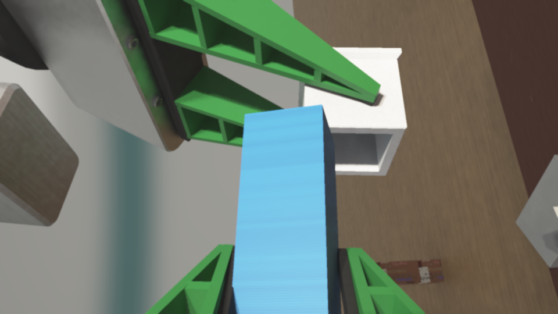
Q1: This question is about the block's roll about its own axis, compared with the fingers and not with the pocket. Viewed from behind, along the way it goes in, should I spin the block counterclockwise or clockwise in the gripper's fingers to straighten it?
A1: clockwise

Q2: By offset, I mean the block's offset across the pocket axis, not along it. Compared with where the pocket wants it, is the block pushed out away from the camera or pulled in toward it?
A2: Pulled in

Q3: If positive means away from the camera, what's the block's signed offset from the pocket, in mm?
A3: -27 mm

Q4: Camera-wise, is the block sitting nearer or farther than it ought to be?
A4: nearer

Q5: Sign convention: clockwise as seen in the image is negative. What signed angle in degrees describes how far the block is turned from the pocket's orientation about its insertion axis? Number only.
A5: 14

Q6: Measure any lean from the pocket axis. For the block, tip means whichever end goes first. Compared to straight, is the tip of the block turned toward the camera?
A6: Yes

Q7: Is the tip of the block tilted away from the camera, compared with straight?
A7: No

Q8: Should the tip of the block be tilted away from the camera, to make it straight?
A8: Yes

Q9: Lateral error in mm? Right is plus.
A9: -18 mm

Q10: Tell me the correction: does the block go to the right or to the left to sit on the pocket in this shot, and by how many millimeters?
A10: To the right, 18 millimeters

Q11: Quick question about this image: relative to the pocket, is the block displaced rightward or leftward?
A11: It's displaced leftward.
